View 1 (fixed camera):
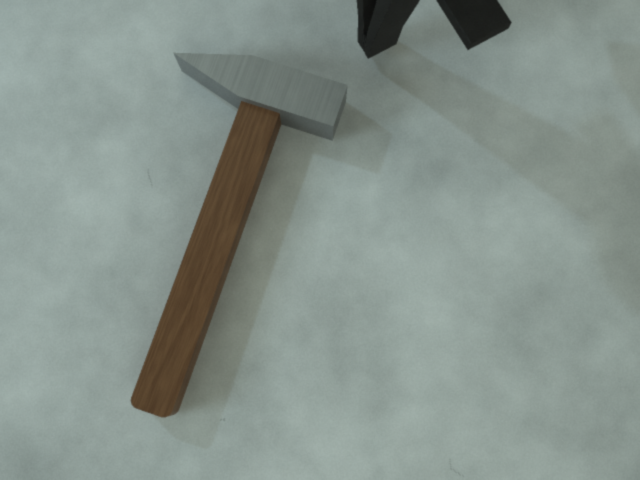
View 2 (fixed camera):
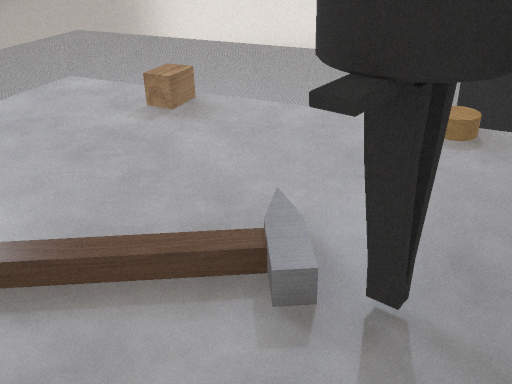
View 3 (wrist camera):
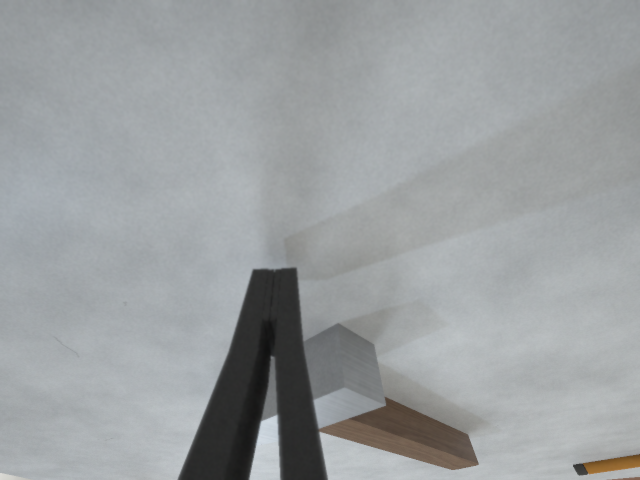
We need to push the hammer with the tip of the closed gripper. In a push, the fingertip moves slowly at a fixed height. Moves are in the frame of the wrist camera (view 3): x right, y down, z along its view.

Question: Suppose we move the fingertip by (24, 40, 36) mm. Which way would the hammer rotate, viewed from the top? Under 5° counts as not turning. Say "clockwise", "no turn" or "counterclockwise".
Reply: clockwise
